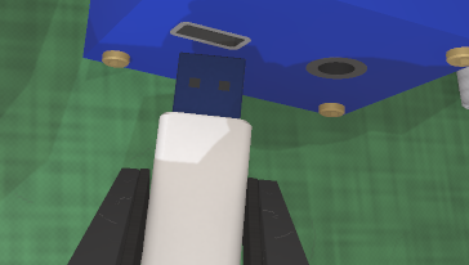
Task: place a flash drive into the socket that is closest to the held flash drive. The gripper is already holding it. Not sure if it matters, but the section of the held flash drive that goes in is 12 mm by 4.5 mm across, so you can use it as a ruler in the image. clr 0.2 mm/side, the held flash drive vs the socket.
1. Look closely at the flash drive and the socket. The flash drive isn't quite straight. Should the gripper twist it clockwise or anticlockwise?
clockwise

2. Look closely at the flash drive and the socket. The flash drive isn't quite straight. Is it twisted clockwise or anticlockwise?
anticlockwise

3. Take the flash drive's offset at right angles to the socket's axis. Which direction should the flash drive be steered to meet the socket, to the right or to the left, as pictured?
It should be steered to the left.

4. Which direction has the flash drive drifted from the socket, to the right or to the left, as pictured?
It has drifted to the right.

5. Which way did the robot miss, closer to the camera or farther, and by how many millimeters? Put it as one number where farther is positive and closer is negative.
-1.3 mm

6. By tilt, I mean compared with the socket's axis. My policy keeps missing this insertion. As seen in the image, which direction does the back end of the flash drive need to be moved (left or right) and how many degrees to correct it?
Right, 2 degrees

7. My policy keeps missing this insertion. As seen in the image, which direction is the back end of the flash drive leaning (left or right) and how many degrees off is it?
Left, 2 degrees
